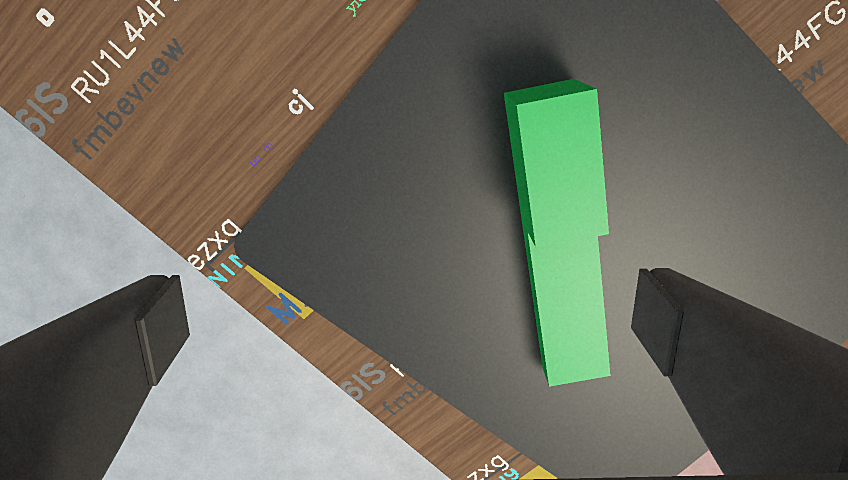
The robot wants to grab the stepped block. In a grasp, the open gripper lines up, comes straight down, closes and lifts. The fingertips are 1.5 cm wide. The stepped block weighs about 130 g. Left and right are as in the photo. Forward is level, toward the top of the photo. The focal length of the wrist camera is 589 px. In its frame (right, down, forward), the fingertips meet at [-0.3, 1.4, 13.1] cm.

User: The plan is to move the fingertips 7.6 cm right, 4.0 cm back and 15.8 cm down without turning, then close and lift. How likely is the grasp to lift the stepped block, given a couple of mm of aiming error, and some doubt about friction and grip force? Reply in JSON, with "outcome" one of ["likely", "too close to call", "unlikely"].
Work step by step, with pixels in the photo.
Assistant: Open fingertips: [462, 224] and [661, 222]
Their height above the table: 1.9 cm
Way in: clear.
The fingers overlap it by 1.8 cm from their tips.
Width at the pads: 3.6 cm
Once gripped, the pads press on it about 5° from head-on.
Weight: about 130 g
Center of mass: [560, 220], 0.3 cm horizontally from the middle of where it's gripped
The pads can hold that.
Answer: {"outcome": "likely"}

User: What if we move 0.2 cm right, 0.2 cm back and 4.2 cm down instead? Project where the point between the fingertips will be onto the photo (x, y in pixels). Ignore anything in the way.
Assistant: [417, 241]

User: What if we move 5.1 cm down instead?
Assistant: [410, 222]

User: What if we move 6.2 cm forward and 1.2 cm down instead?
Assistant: [409, 0]

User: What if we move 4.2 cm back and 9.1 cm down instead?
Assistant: [411, 287]
